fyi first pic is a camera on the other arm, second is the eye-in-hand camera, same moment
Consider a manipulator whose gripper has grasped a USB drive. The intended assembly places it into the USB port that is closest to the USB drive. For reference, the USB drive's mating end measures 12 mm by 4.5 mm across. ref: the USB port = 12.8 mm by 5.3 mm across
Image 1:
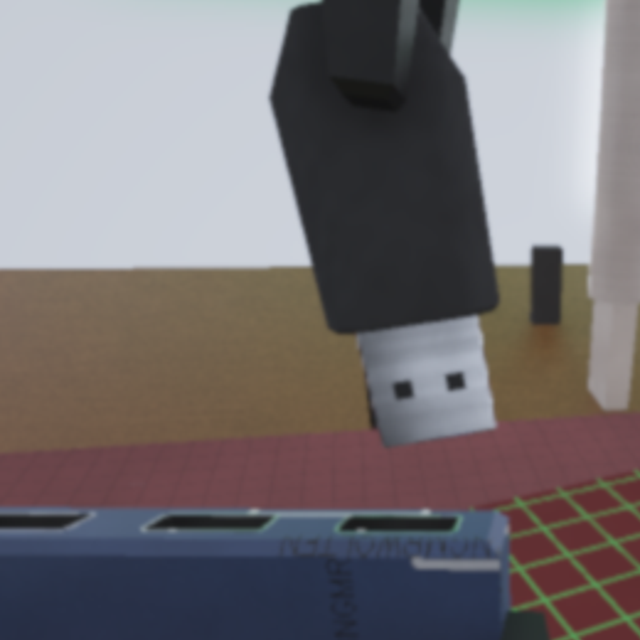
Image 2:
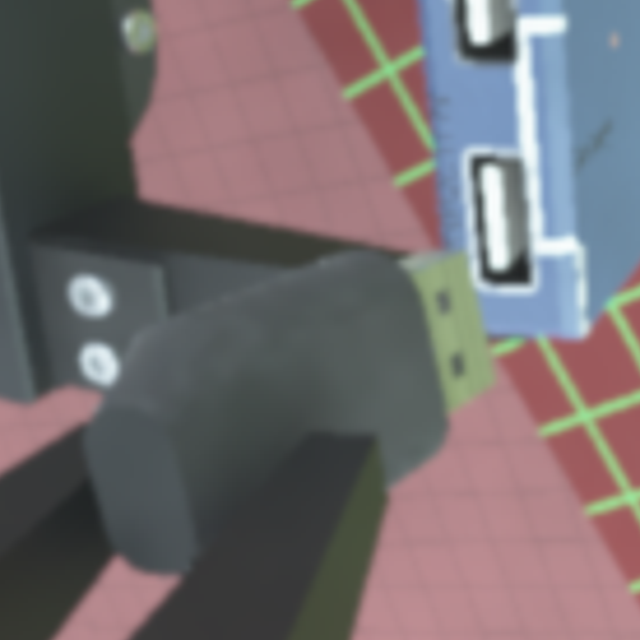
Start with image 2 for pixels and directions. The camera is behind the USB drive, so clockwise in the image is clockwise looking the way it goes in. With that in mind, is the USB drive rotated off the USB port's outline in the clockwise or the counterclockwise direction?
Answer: It's rotated off in the counterclockwise direction.
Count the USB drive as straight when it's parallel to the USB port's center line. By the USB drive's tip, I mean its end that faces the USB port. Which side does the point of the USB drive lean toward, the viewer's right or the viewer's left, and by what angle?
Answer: The viewer's right, 5°
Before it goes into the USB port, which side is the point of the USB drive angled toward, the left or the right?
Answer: It's angled toward the right.
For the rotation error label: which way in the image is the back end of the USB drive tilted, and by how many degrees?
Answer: Left, 5°
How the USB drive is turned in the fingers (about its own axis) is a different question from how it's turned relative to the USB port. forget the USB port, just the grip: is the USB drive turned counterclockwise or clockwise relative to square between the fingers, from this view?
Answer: counterclockwise
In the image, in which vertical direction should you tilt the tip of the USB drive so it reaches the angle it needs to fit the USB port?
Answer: Up
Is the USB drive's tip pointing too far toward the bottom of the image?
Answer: Yes
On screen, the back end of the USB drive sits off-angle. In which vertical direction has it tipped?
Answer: Up
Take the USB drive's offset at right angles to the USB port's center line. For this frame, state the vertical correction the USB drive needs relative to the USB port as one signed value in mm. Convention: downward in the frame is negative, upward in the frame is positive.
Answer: +5.0 mm
